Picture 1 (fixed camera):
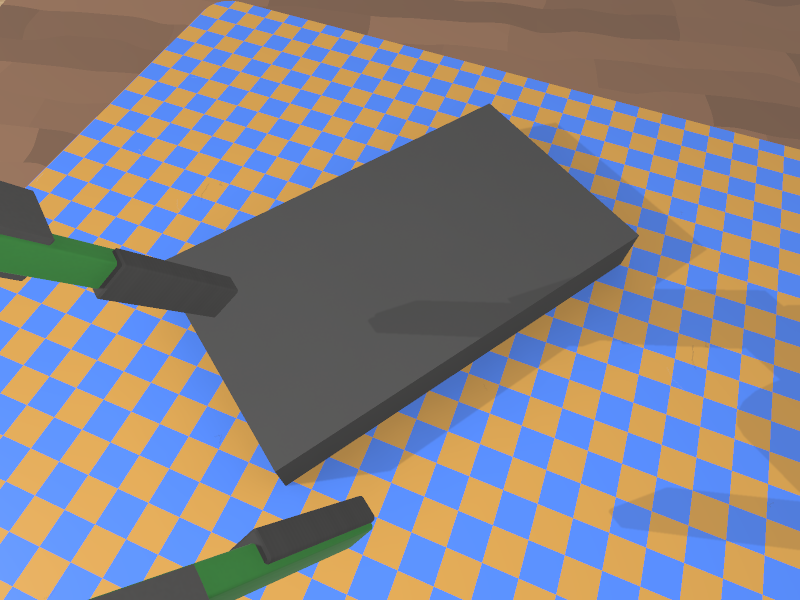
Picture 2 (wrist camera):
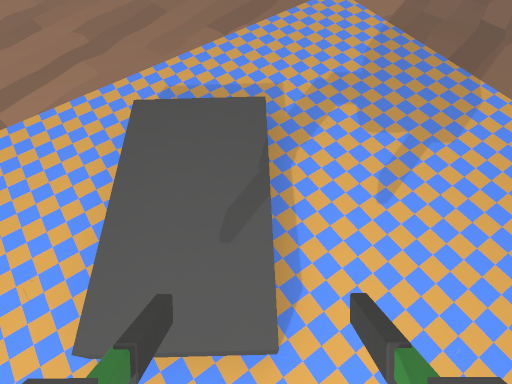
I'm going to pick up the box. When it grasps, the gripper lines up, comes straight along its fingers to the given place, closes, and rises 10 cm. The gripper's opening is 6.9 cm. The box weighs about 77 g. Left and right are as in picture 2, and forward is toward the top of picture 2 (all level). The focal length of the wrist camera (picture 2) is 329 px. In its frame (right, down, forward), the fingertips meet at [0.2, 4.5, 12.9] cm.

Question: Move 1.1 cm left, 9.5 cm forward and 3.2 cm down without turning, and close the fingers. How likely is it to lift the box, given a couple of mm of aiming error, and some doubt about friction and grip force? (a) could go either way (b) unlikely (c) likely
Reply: b
